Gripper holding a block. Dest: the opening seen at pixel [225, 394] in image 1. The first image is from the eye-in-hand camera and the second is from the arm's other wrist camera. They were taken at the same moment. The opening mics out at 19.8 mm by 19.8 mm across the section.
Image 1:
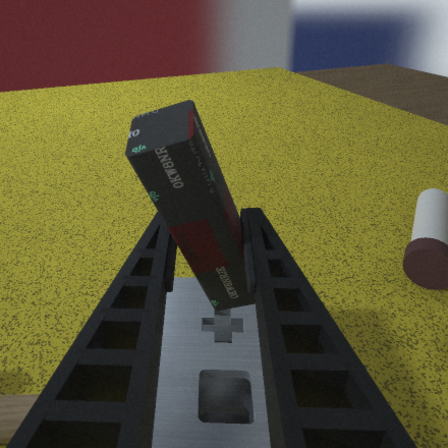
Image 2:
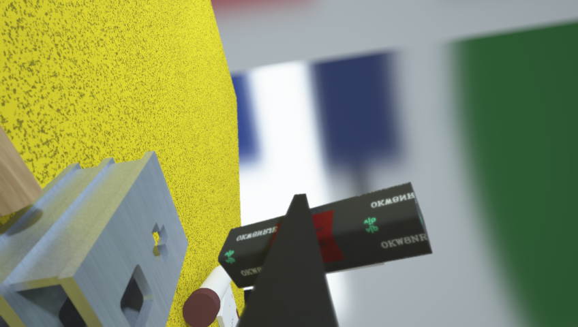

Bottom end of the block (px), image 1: (236, 283)
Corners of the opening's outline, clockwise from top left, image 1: (199, 369), (250, 370), (255, 424), (197, 422)
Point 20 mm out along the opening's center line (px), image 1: (226, 354)
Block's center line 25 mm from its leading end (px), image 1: (216, 243)
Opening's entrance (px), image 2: (138, 300)
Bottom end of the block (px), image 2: (235, 257)
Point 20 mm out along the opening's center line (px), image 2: (192, 291)
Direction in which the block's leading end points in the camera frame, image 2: [-0.89, 0.29, 0.36]
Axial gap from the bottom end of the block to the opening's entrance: 3.4 cm
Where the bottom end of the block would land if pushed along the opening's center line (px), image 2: (156, 271)
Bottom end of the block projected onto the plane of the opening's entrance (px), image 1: (234, 350)

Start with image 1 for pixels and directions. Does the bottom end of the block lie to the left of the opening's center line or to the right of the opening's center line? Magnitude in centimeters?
0.3 cm right

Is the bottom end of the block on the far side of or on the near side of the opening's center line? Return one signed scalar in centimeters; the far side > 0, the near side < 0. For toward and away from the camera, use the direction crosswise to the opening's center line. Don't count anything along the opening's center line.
1.9

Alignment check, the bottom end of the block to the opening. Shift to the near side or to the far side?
Near side

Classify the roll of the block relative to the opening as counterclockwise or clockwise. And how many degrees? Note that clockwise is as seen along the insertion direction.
0 deg

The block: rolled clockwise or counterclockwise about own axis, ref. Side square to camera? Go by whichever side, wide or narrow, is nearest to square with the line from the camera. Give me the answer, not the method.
Clockwise

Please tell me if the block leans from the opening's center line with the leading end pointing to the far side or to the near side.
Far side

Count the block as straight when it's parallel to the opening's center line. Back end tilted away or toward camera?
toward
